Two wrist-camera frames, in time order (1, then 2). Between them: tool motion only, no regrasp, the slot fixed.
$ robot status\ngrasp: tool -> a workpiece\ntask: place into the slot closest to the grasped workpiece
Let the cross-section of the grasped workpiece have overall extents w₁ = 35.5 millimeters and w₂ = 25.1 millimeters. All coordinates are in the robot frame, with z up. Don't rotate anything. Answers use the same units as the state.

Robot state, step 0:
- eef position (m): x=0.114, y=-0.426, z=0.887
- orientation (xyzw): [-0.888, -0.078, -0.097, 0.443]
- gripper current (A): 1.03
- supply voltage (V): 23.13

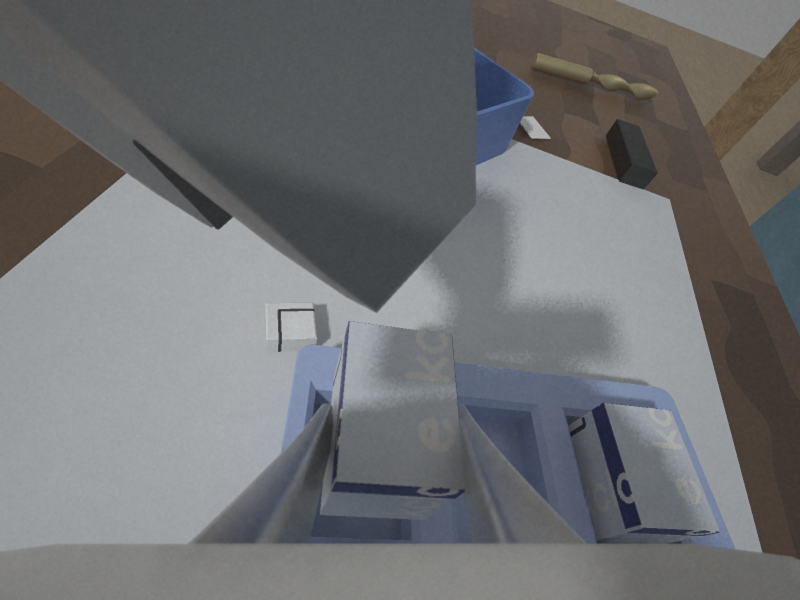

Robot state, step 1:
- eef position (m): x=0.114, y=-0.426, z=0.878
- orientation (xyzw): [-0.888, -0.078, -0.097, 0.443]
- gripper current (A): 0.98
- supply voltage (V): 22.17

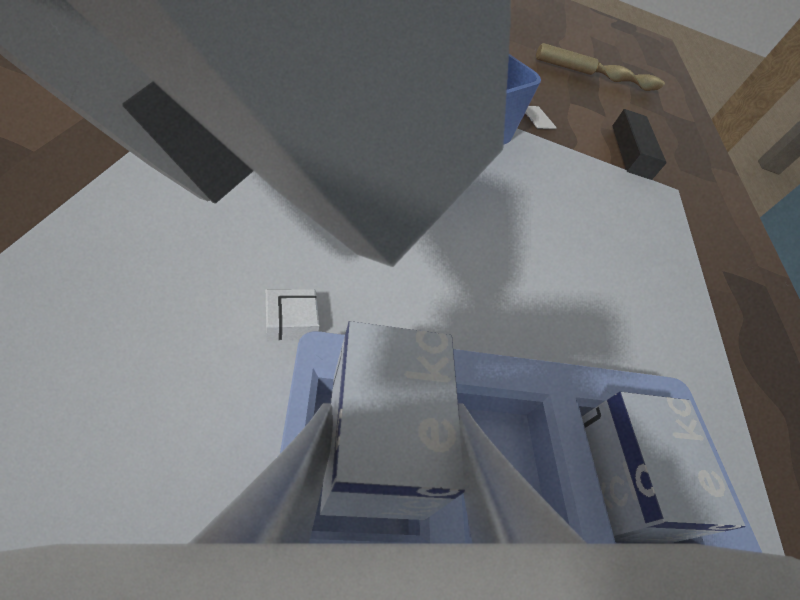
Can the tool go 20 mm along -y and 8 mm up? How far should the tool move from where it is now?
x=0.000, y=-0.020, z=0.008
